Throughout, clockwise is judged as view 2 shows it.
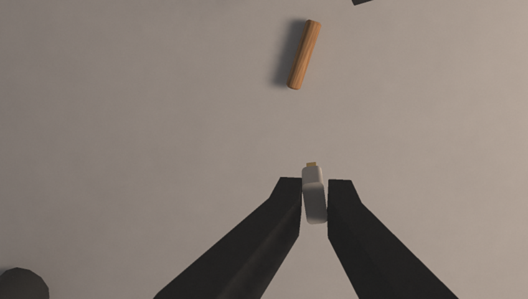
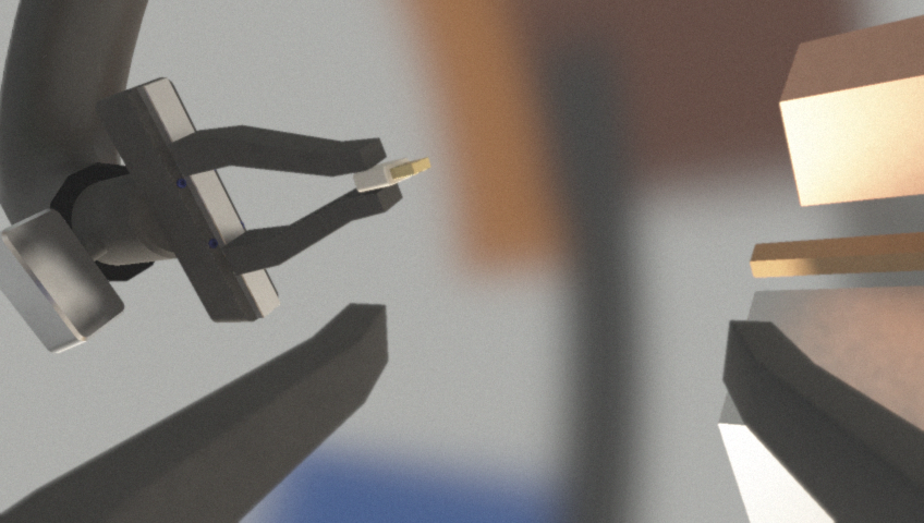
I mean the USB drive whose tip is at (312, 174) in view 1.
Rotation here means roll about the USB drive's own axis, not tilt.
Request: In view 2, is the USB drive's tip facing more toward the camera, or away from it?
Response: toward
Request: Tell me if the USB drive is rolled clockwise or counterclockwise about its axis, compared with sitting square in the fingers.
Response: clockwise
